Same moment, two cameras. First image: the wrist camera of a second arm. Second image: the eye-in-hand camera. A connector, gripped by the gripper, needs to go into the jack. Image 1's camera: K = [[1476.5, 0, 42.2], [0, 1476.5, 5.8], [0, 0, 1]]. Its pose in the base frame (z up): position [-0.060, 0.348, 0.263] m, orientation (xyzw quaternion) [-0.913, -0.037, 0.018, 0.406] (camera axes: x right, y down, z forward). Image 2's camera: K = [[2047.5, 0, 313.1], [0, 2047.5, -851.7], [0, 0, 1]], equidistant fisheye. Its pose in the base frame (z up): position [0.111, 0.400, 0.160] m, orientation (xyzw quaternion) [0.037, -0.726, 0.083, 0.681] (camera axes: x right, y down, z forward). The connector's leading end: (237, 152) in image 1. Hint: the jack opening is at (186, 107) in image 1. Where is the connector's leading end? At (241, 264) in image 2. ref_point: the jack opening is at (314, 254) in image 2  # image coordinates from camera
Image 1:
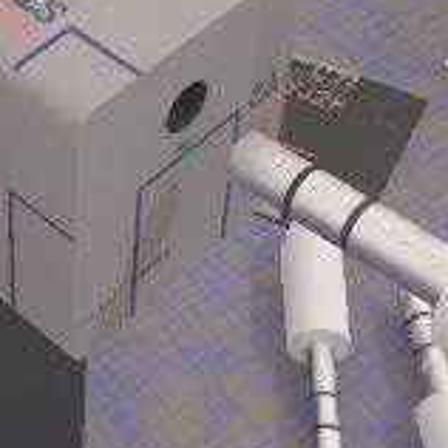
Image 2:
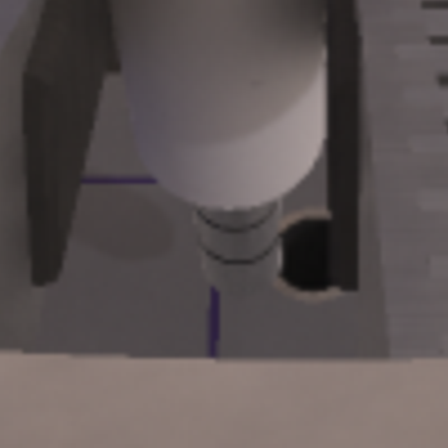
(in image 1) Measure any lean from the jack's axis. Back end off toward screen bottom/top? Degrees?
Toward screen top, 3°

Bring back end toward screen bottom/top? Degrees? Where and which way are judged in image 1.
Toward screen bottom, 3°

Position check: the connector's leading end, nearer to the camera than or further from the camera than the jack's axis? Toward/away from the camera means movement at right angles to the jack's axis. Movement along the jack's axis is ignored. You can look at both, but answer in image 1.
Further

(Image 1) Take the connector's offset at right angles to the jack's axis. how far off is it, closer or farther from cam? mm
farther, 5.9 mm

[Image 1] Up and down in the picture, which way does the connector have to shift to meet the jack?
Up

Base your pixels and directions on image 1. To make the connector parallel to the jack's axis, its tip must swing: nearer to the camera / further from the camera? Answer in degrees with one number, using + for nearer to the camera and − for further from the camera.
4

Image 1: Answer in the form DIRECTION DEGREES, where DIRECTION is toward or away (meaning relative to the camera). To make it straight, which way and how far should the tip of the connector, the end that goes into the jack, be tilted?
toward 4
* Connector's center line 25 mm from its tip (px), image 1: (424, 265)
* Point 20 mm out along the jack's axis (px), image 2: (289, 170)
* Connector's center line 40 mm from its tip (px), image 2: (223, 63)
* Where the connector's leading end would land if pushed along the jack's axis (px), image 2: (250, 286)
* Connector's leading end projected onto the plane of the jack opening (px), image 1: (199, 126)

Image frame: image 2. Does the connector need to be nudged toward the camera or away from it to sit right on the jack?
Away from it
